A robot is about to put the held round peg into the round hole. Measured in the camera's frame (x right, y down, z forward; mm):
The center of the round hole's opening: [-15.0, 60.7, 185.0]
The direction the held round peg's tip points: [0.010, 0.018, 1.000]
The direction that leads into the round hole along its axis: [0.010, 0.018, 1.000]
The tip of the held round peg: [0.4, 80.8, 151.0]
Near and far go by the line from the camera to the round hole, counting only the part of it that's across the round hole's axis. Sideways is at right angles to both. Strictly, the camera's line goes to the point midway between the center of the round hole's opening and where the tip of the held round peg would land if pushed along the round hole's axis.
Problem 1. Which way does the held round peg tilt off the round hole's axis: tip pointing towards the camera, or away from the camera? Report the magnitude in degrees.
0.0°
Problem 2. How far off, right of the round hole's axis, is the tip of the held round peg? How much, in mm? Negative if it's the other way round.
18
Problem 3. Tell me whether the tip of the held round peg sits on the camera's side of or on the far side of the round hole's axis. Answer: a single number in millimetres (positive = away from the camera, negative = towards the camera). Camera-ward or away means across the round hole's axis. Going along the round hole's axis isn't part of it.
18
